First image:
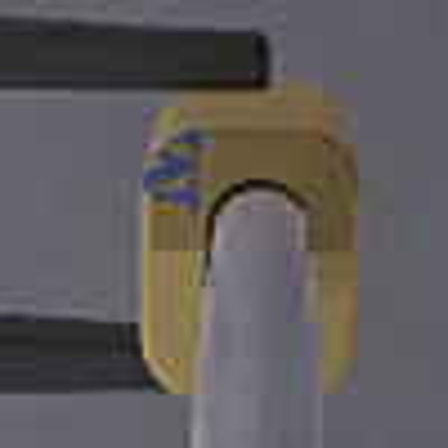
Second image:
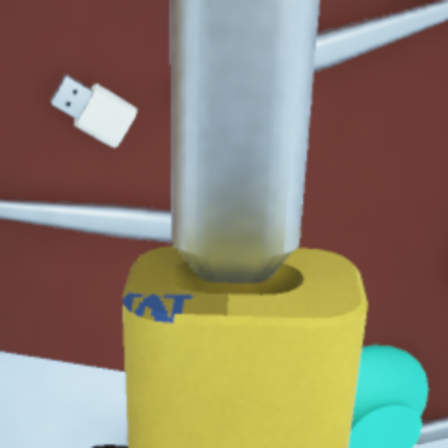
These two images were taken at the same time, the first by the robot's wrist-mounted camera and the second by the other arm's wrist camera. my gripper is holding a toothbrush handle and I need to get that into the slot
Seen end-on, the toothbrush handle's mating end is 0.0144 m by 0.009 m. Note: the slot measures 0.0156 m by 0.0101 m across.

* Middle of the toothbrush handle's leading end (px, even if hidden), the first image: x=260, y=256
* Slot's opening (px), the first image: x=257, y=258
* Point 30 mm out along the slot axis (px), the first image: x=257, y=334
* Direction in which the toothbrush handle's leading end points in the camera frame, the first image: [0.07, -0.34, 0.94]
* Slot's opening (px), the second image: x=235, y=276
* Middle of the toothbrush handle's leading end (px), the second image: x=233, y=273
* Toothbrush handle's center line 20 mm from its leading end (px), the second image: x=240, y=90
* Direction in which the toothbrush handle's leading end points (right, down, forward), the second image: [0.01, 0.82, 0.57]
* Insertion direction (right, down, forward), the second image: [0.00, 0.83, 0.56]
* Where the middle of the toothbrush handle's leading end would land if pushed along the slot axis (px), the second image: x=233, y=274
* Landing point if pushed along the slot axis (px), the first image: x=260, y=256
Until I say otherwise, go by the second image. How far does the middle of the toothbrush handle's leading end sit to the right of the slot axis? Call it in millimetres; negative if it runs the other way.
-0.3
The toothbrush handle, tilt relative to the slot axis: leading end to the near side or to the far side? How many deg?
0°
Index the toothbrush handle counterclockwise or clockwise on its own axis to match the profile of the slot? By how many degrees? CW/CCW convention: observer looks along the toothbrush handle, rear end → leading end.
0°
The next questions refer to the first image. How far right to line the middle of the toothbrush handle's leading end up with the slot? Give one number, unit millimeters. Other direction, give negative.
-0.3
